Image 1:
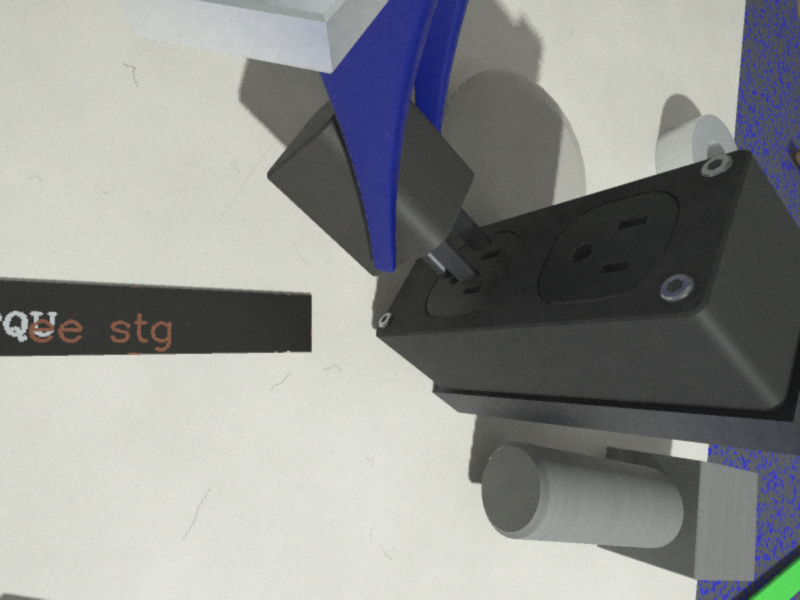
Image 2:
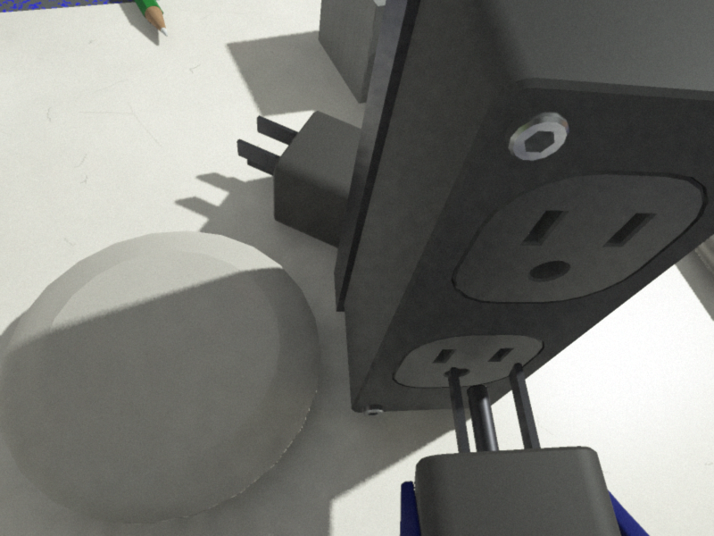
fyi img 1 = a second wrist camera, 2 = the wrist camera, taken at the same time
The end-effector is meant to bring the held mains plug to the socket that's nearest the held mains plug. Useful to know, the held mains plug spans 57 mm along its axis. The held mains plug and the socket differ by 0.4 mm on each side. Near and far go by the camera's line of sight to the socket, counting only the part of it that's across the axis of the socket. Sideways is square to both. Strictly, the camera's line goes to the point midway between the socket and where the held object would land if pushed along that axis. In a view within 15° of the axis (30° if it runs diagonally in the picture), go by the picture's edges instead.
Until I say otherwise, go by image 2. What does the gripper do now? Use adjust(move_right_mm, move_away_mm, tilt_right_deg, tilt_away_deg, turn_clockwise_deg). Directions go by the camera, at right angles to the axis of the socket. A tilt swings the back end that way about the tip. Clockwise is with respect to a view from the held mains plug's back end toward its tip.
adjust(-2.7, 2.0, 2, 2, 13)
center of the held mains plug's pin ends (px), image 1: [464, 267]
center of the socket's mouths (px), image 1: [469, 273]
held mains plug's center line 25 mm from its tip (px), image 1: [405, 207]
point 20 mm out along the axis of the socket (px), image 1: [423, 230]
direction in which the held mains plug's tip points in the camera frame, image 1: [0.67, 0.62, 0.40]
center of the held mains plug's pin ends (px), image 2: [480, 378]
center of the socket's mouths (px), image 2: [464, 364]
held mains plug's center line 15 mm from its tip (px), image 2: [493, 451]
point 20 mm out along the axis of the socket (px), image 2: [483, 458]
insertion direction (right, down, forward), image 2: [-0.08, -0.85, 0.51]
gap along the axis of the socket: 4 mm
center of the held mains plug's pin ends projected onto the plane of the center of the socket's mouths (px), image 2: [476, 359]
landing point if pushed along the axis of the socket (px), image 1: [473, 277]
